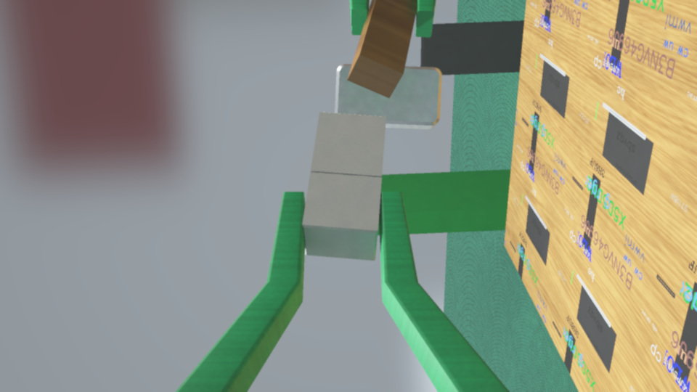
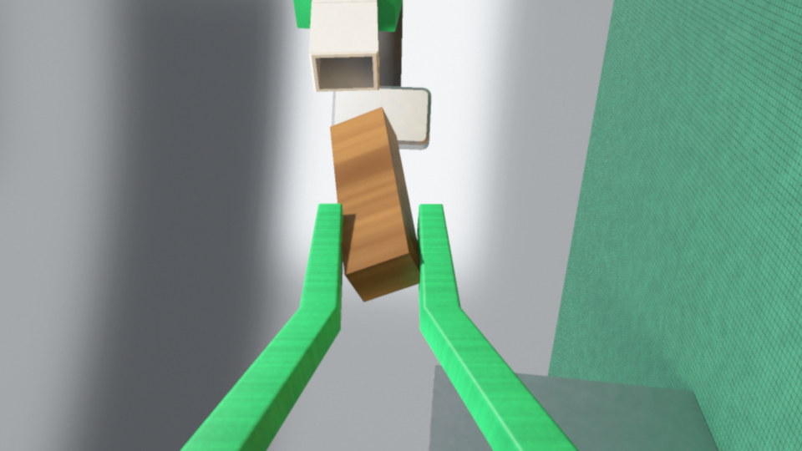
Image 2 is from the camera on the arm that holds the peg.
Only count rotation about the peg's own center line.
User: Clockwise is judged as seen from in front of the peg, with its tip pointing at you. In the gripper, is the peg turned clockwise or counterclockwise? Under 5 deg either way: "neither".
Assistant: clockwise
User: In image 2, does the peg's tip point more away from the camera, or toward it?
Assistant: away
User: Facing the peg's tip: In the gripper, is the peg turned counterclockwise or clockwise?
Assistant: clockwise
